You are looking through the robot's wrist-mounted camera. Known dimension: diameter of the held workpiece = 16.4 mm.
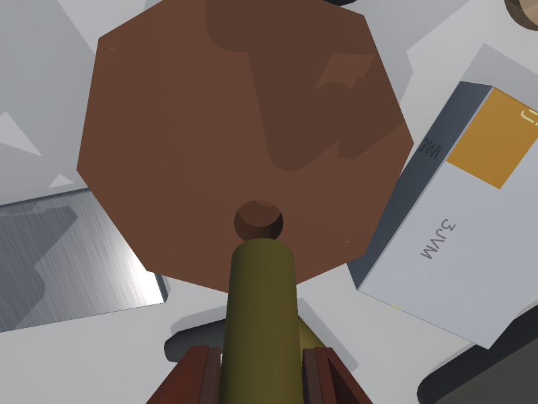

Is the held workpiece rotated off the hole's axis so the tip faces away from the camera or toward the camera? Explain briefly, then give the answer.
Tip at (263, 260)
30 mm back along its center line: (261, 371)
If it were straight, that would be at (261, 336)
The difference has a component of 41.1 px away from the camera
At about 4.13 px/mm, that's 41.1 / 4.13 = 10.0 mm
Its back end leans asin(10.0 / 30) = 19° that way, so its tip points toward the camera
=> toward
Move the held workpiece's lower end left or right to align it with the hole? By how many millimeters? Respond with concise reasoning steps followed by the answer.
Tip at (263, 260), hole at (258, 223)
Gap along the axis ≈ 40.0 mm
Pushed straight in, it lands at (264, 206)
Its miss has a component of 4.7 px right
Scale that way ≈ 2.82 px/mm
Offset = 4.7 / 2.82 = 1.7 mm
=> left, 1.7 mm
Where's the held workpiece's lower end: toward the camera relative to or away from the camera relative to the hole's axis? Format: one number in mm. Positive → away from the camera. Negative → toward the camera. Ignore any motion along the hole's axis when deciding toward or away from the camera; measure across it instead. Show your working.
Tip at (263, 260), hole at (258, 223)
Gap along the axis ≈ 40.0 mm
Pushed straight in, it lands at (264, 206)
Its miss has a component of 17.2 px toward the camera
Scale that way ≈ 2.62 px/mm
Offset = 17.2 / 2.62 = 6.6 mm
=> -6.6
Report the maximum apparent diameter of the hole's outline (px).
49 px
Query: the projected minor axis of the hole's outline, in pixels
45 px
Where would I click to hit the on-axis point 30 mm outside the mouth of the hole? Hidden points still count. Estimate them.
(256, 264)
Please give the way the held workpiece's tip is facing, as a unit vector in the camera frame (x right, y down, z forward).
[0.00, -0.64, 0.77]
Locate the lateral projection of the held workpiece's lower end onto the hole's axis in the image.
(256, 282)
